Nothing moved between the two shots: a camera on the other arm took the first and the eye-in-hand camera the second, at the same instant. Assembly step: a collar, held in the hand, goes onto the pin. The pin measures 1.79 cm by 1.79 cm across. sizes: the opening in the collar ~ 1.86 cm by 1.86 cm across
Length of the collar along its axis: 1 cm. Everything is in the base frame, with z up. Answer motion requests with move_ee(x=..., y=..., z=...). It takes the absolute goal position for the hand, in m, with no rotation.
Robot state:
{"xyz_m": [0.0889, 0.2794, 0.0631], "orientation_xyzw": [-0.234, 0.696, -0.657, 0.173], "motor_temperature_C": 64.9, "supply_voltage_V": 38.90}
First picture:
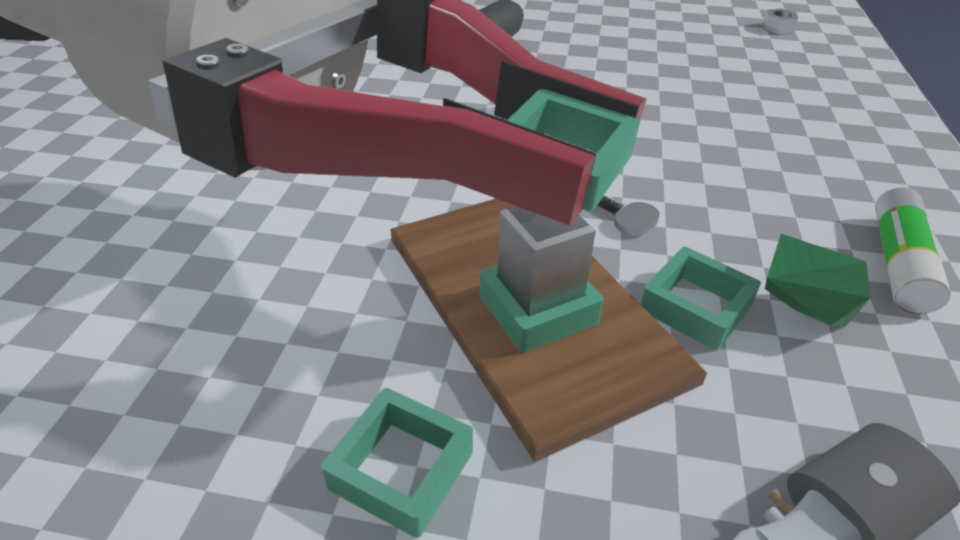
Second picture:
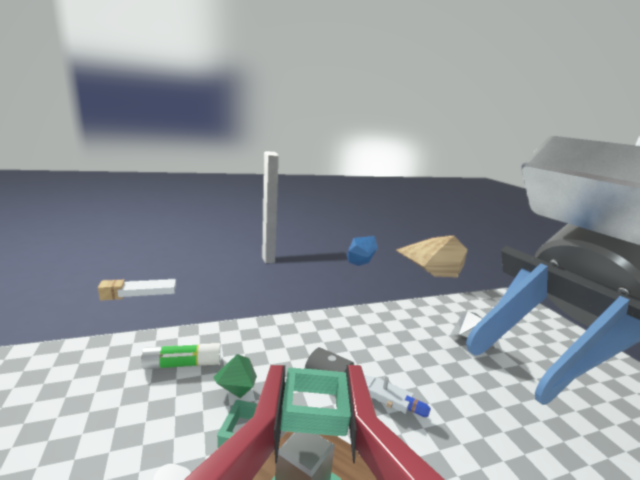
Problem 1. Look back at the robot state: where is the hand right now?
[0.0889, 0.2794, 0.0631]
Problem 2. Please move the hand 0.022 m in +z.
move_ee(x=0.0889, y=0.2794, z=0.0851)
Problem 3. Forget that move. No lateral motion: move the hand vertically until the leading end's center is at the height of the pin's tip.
move_ee(x=0.0889, y=0.2794, z=0.0453)
